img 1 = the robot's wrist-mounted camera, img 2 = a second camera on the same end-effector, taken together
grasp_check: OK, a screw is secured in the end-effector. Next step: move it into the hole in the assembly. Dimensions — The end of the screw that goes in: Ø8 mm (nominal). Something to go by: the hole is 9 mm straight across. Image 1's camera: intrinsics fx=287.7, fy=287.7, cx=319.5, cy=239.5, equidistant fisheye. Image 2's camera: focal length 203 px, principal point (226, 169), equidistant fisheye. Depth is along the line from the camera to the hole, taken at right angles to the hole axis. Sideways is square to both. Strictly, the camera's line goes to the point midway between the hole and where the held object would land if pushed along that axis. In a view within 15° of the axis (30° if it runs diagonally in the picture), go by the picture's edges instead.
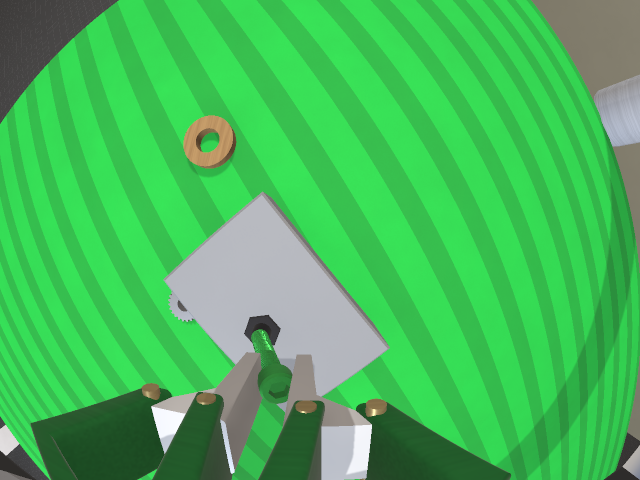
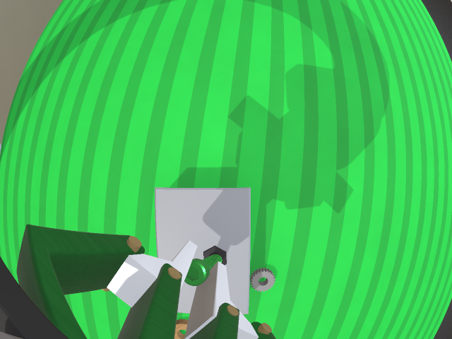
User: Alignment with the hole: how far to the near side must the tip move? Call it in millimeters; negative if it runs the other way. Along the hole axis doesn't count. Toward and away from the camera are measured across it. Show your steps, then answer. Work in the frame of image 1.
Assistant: Image 1: tip at (259, 337), hole at (261, 332)
Image 2: tip at (216, 259), hole at (214, 258)
Let g be the gap along the axis, d the offset away from image 1's camera, and s the offset to the right in image 1
s ≈ -0.2 mm
In image 1 it looks 2.5 mm out along the axis: 0.4 g + 0.91 d = 2.5
In image 2 it looks 0.8 mm out along the axis: 0.35 g - 0.59 d - 0.73 s = 0.8
Solving: g = 3.7 mm, d = 1.1 mm
So: 1.1
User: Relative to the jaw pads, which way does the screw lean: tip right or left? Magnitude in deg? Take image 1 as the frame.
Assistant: left, 19°
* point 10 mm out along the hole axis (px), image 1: (258, 340)
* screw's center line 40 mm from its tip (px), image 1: (277, 384)
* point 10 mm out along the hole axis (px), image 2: (214, 263)
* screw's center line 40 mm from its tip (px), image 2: (194, 272)
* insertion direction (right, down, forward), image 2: [0.00, 0.09, 1.00]
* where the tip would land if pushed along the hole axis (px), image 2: (216, 257)
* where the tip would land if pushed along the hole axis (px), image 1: (260, 334)
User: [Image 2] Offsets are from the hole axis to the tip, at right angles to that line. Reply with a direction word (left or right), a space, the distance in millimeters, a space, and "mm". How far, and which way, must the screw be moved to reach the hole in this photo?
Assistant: left 1.0 mm
